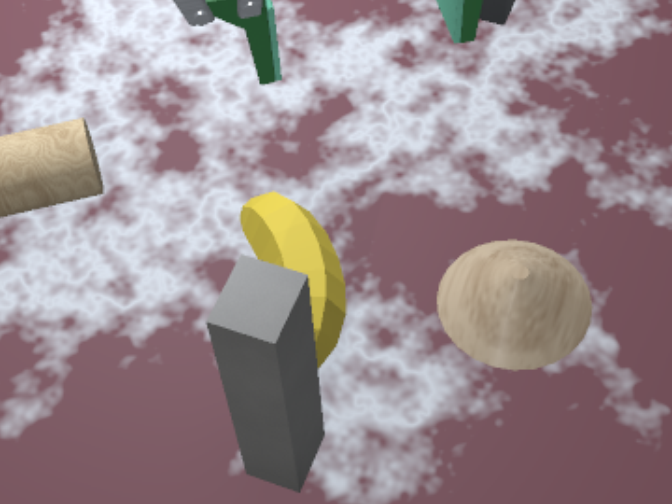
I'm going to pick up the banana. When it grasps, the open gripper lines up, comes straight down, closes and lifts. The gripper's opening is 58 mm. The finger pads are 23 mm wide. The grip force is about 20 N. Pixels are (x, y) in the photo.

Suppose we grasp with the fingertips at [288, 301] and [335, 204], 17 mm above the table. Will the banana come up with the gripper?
No.
